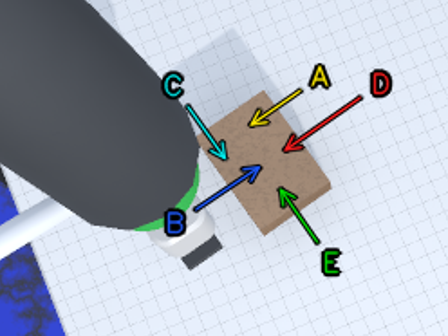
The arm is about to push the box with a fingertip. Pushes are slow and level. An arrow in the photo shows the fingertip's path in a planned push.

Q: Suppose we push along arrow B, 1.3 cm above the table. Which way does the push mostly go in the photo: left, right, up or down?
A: right

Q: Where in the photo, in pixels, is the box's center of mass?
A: (263, 163)

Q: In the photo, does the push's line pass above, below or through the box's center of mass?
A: Through it

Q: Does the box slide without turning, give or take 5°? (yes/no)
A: yes
